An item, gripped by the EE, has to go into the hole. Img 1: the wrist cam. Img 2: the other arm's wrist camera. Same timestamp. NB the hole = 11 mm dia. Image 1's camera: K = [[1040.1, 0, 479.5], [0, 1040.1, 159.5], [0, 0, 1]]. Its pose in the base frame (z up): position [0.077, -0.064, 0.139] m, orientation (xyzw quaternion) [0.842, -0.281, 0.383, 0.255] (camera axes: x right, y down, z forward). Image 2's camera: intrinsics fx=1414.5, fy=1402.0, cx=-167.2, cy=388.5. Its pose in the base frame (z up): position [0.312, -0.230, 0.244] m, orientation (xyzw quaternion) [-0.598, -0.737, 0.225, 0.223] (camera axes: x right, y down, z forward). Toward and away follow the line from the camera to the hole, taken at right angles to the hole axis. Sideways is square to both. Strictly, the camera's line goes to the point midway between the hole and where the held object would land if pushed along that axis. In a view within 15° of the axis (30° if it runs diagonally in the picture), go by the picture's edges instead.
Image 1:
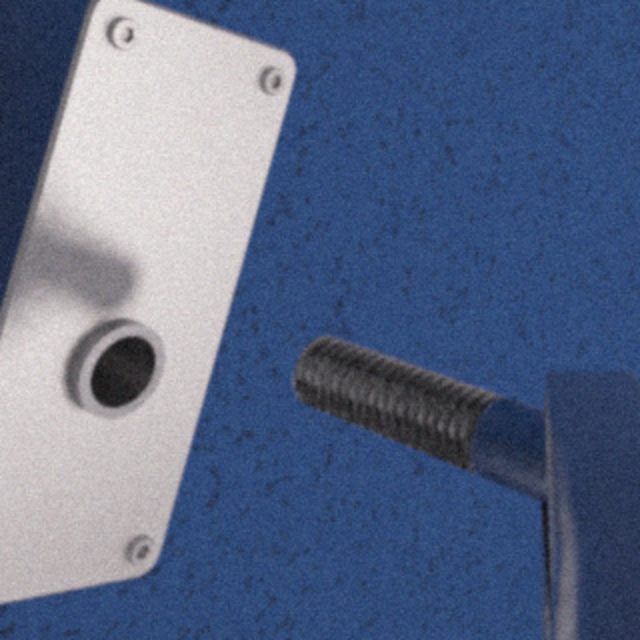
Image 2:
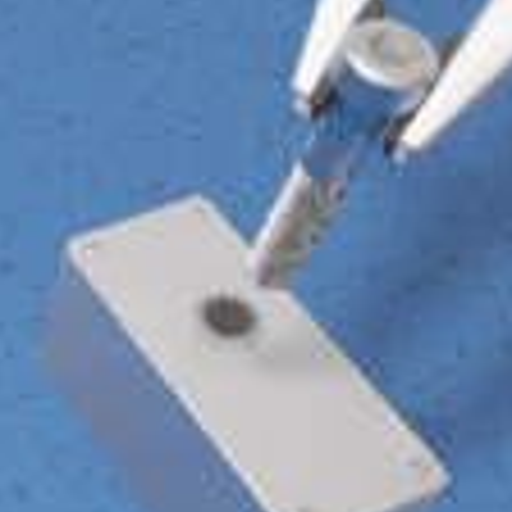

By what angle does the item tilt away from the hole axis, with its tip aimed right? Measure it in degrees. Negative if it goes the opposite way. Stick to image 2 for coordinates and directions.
-3
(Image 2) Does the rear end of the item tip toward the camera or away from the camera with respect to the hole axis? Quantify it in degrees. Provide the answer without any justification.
2° toward
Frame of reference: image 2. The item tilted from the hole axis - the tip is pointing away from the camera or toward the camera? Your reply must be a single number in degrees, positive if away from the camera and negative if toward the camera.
+2
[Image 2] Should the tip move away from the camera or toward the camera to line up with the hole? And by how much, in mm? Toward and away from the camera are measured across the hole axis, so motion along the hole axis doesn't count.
12.5 mm away
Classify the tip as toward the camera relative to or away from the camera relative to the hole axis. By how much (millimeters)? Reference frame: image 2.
12.5 mm toward
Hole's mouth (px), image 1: [124, 371]
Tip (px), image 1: [317, 369]
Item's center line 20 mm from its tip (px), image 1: [430, 412]
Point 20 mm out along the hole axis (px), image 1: [211, 421]
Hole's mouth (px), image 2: [228, 317]
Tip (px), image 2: [267, 272]
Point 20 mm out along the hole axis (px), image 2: [256, 254]
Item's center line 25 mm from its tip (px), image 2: [316, 185]
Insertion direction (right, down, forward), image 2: [-0.06, 0.60, 0.80]
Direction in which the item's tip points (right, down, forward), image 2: [-0.09, 0.55, 0.83]
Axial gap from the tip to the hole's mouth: 28.6 mm
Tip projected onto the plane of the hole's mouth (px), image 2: [225, 363]
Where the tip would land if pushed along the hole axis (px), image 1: [186, 307]
